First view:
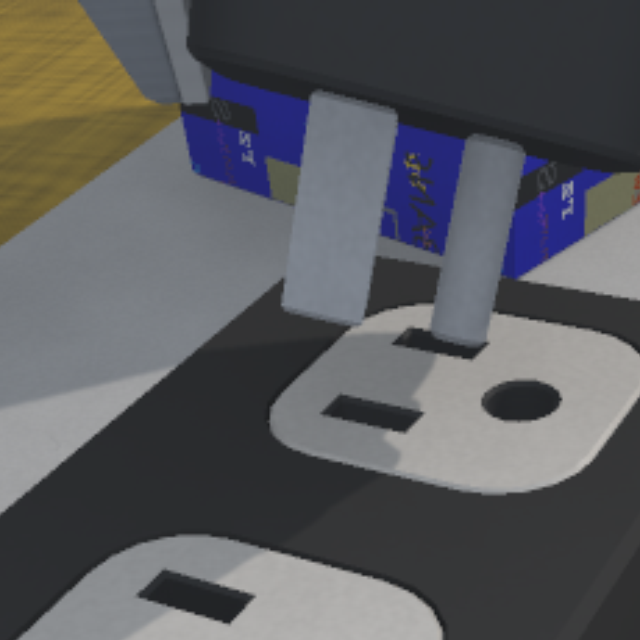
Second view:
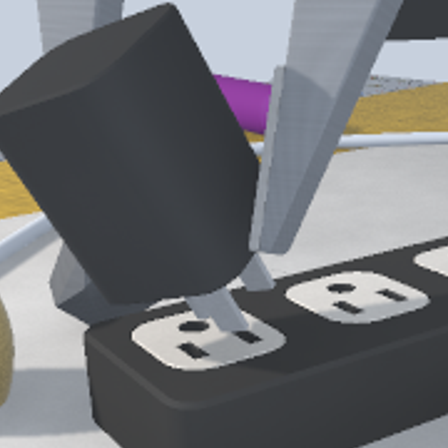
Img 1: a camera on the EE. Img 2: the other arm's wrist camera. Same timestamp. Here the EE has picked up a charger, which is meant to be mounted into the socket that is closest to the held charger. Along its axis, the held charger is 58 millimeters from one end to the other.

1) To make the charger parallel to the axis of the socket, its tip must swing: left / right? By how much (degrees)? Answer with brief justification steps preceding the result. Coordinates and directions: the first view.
Tip at (387, 325)
20 mm back along its center line: (437, 46)
If it were straight, that would be at (358, 52)
The difference has a component of 78.4 px right
At about 13.69 px/mm, that's 78.4 / 13.69 = 5.7 mm
Its upper end leans asin(5.7 / 20) = 17° that way, so its tip points left
=> right, 17°
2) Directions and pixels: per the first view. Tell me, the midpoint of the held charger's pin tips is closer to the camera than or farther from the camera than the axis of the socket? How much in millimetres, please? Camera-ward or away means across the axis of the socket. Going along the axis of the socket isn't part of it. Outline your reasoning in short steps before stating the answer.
The first view: tip at (387, 325), socket at (459, 387)
The second view: tip at (229, 311), socket at (207, 335)
Let g be the gap along the axis, d the offset away from the first view's camera, and s the offset to the right in the first view
s ≈ -5.7 mm
In the first view it looks 5.2 mm out along the axis: 0.87 g + 0.49 d + 0.01 s = 5.2
In the second view it looks 4.5 mm out along the axis: 0.92 g - 0.33 d + 0.21 s = 4.5
Solving: g = 6.1 mm, d = -0.2 mm
=> closer, 0.2 mm
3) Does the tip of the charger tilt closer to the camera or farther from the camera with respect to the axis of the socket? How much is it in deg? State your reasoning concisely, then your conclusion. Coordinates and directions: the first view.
If it were straight, the charger would be seen about 63° from end-on
It's seen about 85° from end-on
Its upper end leans 85 - 63 = 22° farther from the camera, so its tip points closer to the camera
=> closer, 22°
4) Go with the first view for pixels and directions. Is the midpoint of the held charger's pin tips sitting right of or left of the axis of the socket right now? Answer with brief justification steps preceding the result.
Tip at (387, 325), socket at (459, 387)
Gap along the axis ≈ 6.1 mm
Pushed straight in, it lands at (394, 394)
Its miss has a component of 65.4 px left
Scale that way ≈ 11.55 px/mm
Offset = 65.4 / 11.55 = 5.7 mm
=> left
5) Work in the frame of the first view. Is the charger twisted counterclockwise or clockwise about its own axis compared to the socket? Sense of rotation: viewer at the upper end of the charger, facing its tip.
counterclockwise
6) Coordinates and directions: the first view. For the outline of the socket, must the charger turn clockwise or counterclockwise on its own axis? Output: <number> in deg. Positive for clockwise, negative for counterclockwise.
27
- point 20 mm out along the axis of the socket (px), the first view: (444, 138)
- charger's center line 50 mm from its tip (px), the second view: (97, 97)
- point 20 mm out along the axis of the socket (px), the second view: (201, 243)
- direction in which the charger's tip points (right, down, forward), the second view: [0.44, 0.73, 0.52]
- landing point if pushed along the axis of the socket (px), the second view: (231, 339)
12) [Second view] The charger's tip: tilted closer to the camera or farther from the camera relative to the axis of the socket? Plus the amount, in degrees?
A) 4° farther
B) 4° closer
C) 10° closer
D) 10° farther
D
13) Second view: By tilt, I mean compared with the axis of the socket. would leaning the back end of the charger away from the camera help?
yes
